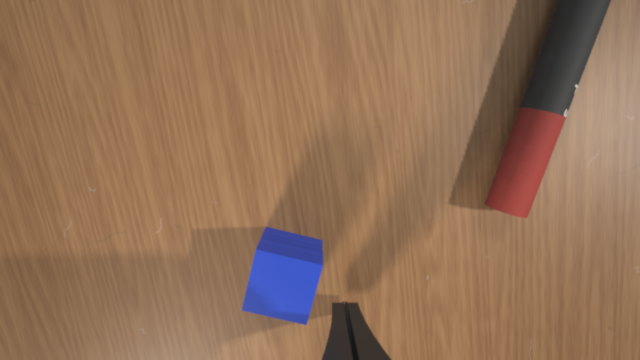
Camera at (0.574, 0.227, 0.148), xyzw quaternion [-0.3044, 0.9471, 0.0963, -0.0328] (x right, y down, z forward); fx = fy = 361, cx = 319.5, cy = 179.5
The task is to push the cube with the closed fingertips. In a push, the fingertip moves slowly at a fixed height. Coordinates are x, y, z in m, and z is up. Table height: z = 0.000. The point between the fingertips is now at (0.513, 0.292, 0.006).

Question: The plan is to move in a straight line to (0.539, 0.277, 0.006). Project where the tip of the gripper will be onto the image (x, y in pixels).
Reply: (317, 252)

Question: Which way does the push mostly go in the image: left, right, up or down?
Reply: up

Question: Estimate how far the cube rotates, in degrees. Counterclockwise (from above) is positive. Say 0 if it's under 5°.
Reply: 16

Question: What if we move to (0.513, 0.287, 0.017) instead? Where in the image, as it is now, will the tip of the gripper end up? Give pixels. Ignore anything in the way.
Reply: (353, 317)

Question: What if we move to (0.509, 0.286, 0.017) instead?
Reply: (362, 321)
